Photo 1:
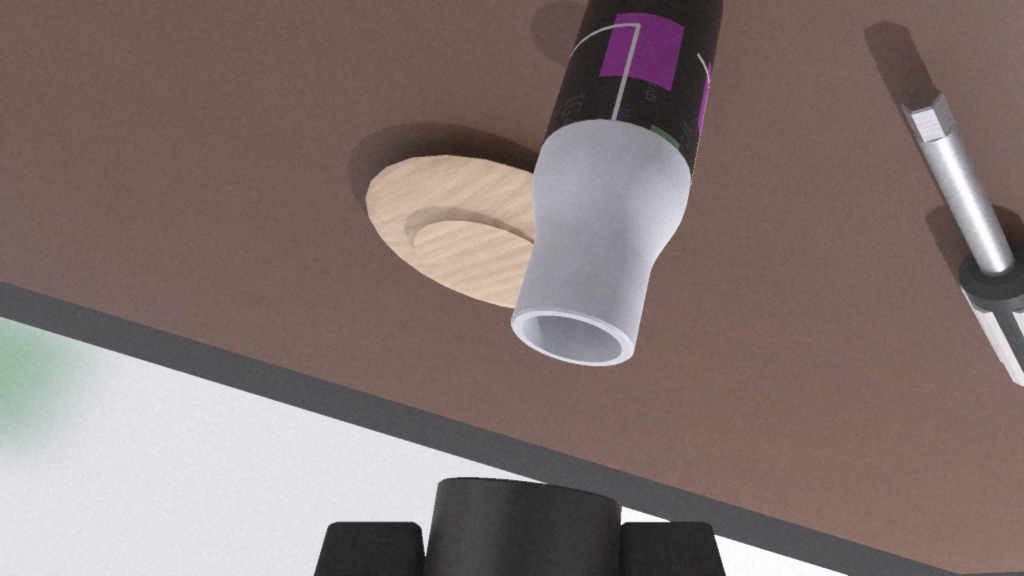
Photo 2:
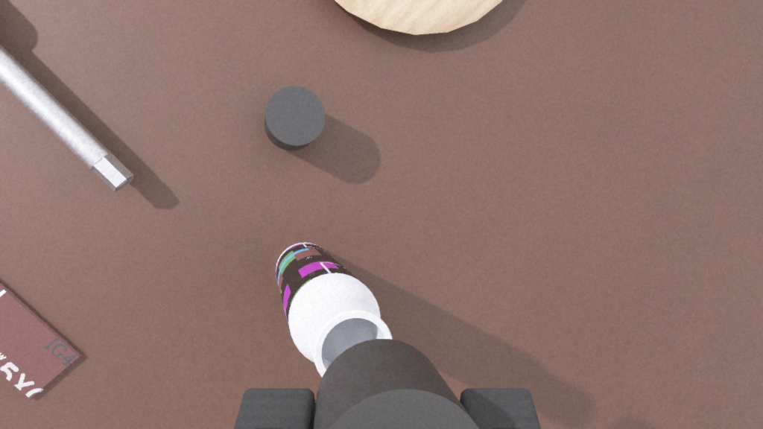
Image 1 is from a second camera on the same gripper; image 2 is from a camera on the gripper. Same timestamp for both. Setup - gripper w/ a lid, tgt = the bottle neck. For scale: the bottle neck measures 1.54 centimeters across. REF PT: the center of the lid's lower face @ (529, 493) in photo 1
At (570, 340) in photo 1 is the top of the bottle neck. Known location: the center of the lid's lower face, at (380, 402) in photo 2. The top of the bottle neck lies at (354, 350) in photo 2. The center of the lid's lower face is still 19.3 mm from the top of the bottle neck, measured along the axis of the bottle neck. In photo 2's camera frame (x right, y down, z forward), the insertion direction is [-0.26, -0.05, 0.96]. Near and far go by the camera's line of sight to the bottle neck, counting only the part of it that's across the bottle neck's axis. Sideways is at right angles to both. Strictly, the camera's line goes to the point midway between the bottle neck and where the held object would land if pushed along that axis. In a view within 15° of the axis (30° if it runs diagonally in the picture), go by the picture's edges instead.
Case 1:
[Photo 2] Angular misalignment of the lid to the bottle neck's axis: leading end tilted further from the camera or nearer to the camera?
further
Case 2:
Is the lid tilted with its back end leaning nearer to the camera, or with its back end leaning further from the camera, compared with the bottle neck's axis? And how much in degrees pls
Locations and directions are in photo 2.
nearer, 7°
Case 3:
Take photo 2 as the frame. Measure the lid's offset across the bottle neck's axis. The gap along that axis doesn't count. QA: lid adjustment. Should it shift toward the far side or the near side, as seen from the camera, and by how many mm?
Near side, 2 mm
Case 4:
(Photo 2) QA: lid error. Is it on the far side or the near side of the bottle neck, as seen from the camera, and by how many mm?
Far side, 2 mm
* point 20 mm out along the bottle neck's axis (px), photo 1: (529, 503)
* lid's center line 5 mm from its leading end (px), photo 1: (524, 543)
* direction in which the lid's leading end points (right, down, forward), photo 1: [0.12, -0.91, 0.40]
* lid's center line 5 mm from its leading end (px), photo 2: (384, 415)
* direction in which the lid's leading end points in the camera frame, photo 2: [-0.12, 0.01, 0.99]
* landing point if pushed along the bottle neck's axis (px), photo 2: (355, 360)
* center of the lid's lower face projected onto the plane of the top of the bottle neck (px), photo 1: (570, 333)
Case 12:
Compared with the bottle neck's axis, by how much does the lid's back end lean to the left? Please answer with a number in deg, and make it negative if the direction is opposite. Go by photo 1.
-8
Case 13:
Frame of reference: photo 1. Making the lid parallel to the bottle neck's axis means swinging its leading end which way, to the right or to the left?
right
